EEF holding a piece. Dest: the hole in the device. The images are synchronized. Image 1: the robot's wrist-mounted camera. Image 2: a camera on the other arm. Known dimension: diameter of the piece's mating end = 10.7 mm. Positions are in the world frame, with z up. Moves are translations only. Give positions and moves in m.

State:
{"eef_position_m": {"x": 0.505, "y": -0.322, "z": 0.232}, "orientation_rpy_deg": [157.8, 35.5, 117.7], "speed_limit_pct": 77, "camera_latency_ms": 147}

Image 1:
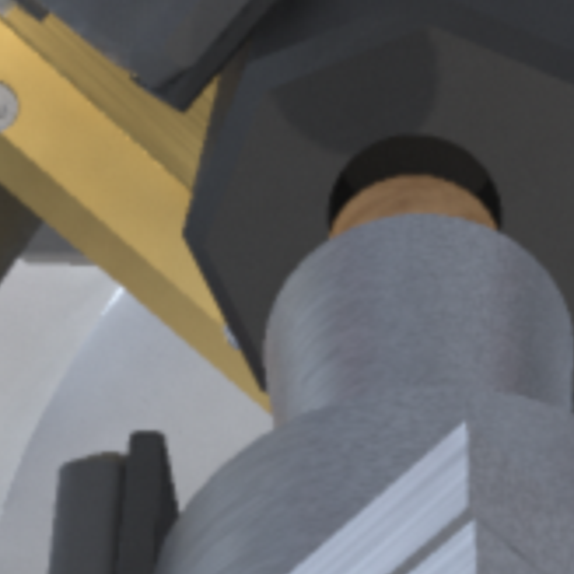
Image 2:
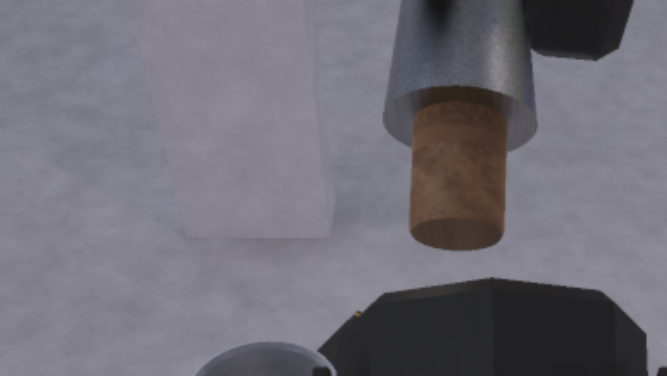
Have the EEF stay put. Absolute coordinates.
{"x": 0.505, "y": -0.322, "z": 0.232}
